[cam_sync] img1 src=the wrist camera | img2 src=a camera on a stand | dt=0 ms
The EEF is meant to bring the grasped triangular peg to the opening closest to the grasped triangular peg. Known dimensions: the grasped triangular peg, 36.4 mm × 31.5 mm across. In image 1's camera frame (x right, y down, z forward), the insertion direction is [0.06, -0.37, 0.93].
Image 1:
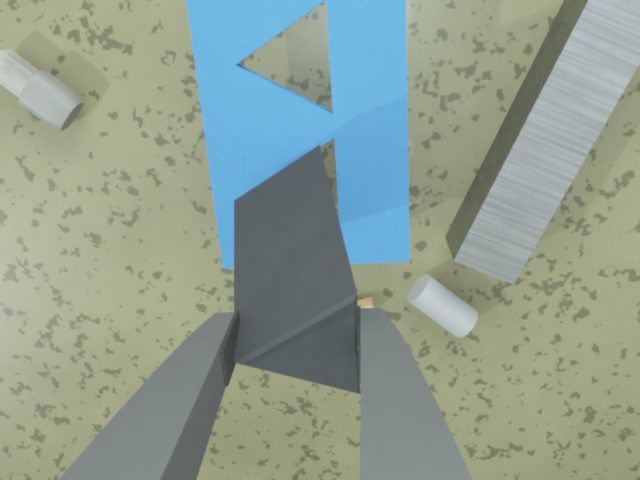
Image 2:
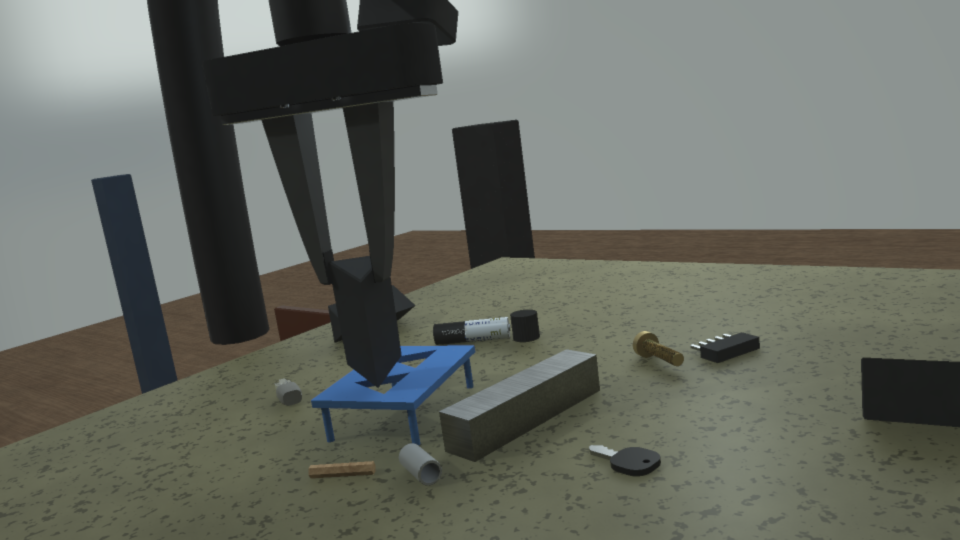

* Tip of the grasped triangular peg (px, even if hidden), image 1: (293, 192)
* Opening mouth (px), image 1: (307, 189)
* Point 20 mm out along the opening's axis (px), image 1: (303, 206)
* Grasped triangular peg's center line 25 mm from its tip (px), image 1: (299, 232)
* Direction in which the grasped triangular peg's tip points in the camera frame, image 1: [-0.11, -0.58, 0.81]
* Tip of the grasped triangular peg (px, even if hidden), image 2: (375, 370)
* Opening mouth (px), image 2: (382, 382)
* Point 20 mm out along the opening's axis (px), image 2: (377, 353)
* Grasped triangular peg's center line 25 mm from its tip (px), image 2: (370, 338)
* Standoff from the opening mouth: 8 mm
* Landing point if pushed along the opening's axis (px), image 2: (377, 381)
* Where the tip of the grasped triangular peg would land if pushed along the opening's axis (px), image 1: (295, 186)

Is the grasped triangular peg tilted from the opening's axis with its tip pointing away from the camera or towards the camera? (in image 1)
Towards

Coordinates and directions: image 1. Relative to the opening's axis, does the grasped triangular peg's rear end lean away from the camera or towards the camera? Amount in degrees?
11° away

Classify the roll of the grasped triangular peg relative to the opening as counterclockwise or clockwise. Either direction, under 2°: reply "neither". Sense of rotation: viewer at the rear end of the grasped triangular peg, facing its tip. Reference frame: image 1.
neither

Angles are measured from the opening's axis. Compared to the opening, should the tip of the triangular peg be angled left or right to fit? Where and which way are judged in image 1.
Right.

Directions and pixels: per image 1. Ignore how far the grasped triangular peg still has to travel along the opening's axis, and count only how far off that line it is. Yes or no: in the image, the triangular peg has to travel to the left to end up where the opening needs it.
No

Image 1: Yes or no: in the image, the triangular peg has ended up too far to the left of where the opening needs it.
Yes

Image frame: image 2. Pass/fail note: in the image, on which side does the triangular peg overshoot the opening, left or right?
Left

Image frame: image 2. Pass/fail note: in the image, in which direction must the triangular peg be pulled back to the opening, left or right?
Right
